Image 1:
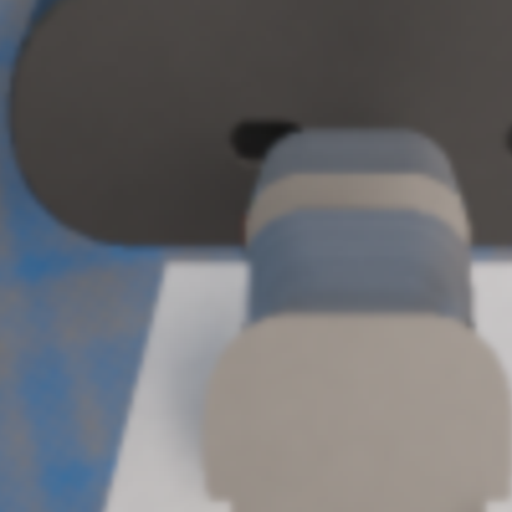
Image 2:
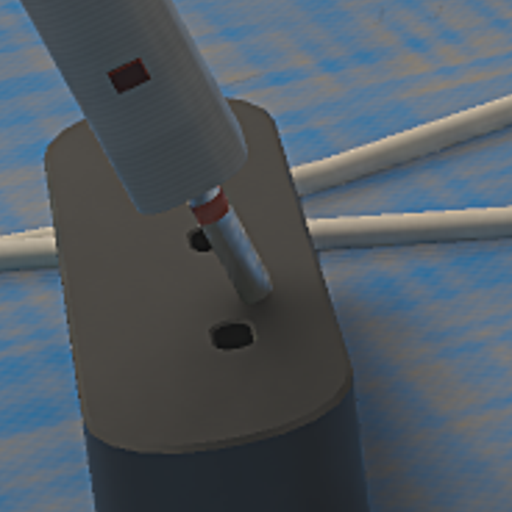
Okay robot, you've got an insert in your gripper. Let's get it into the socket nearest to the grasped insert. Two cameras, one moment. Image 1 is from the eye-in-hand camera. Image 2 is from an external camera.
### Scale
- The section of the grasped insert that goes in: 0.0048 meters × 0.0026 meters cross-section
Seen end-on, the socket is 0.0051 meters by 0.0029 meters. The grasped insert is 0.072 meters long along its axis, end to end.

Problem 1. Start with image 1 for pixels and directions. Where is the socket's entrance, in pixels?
(266, 142)
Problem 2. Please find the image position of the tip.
(356, 181)
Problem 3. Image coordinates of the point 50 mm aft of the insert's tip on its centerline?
(357, 323)
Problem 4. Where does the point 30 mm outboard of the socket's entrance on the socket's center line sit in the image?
(244, 383)
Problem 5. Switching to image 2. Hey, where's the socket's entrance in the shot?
(233, 334)
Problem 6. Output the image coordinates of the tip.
(256, 289)
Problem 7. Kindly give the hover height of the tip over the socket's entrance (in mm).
0.6 mm
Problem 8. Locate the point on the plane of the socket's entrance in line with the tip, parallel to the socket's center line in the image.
(257, 295)
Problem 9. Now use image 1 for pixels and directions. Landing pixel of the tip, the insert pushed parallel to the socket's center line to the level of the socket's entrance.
(356, 177)
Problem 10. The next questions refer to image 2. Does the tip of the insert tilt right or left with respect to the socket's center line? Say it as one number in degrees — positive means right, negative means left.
19
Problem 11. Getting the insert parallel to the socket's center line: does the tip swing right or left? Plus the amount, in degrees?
Left, 19 degrees
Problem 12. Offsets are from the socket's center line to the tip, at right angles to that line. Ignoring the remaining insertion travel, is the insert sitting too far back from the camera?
Yes.
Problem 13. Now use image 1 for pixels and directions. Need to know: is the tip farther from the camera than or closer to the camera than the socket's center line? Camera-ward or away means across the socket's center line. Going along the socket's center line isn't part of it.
Farther
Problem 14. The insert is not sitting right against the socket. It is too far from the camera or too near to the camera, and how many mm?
Too far from the camera, by 2.2 mm.
